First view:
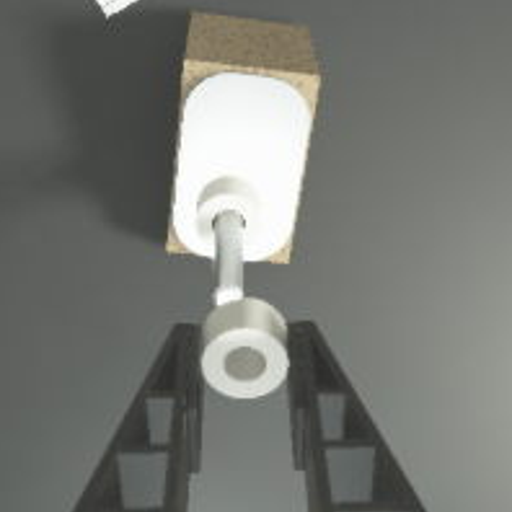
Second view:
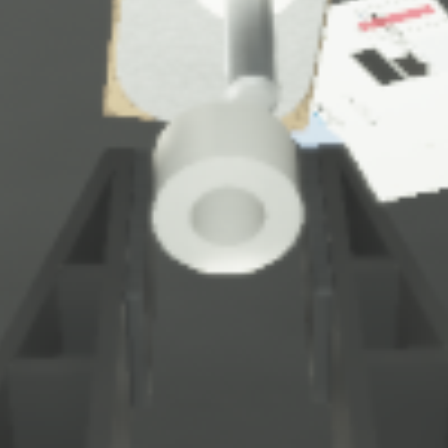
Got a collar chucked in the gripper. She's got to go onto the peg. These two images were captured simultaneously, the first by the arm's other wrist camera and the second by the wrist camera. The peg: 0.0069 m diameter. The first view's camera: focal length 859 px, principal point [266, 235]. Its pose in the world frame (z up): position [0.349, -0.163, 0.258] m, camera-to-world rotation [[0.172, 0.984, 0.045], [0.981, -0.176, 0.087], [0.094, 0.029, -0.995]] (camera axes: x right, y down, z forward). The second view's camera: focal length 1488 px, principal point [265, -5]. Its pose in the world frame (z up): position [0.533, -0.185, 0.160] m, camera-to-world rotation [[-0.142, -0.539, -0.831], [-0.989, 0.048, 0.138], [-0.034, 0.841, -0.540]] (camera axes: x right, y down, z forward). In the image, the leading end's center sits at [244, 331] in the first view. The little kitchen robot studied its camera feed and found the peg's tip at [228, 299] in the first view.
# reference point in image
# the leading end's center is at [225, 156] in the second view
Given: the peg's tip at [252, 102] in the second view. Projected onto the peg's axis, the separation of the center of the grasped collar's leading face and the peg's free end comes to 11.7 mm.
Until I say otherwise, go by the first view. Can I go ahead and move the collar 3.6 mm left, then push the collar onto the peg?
Yes. It's already straight, so go ahead.
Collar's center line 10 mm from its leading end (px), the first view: [244, 360]
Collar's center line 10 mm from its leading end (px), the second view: [227, 209]
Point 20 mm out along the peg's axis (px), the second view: [257, 199]
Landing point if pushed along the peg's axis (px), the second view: [224, 102]
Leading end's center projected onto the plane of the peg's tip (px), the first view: [244, 299]
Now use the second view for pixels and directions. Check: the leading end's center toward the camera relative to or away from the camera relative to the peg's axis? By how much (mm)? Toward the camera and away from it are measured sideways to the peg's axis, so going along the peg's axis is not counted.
Toward, 0.1 mm
